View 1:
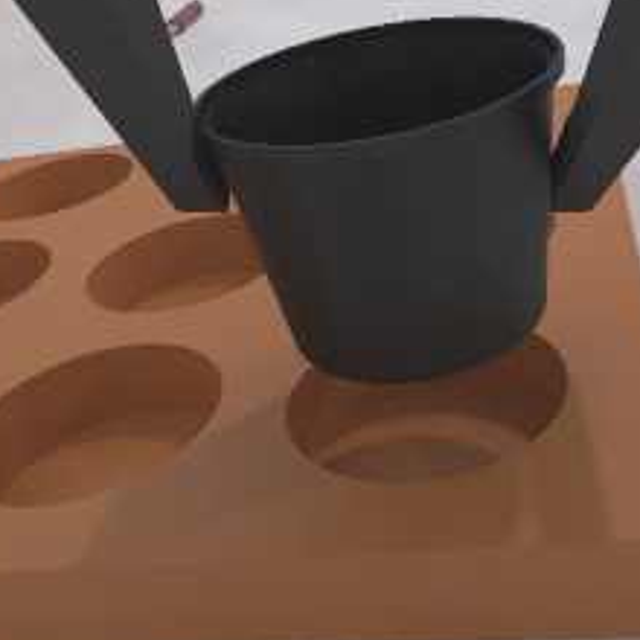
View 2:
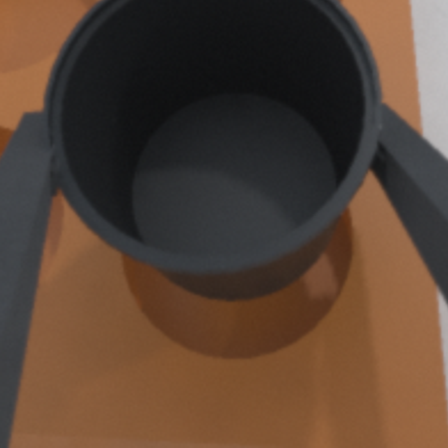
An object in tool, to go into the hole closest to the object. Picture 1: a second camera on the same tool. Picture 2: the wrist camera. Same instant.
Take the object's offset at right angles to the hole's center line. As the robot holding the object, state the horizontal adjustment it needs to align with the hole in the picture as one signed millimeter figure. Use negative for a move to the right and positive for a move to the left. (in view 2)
+2 mm
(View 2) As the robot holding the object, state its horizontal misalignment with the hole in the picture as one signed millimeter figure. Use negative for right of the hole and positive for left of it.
-2 mm
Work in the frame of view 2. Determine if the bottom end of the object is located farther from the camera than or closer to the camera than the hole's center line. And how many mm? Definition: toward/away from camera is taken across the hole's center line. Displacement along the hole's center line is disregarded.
3 mm farther
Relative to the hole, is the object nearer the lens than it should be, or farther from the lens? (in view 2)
Farther
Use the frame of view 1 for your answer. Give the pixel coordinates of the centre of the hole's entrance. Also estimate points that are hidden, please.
(424, 389)
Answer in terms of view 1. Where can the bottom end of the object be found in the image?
(418, 309)
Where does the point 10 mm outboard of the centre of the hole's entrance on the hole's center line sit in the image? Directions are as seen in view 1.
(414, 337)
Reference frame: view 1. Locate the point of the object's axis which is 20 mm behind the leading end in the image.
(397, 197)
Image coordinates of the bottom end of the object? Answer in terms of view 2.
(233, 188)
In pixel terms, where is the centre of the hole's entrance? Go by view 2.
(235, 232)
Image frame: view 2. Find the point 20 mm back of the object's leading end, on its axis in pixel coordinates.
(222, 145)
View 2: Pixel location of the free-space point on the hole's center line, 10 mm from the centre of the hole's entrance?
(230, 213)
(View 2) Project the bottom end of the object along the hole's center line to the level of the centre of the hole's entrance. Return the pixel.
(239, 213)
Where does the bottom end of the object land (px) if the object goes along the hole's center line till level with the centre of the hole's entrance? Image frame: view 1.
(431, 375)
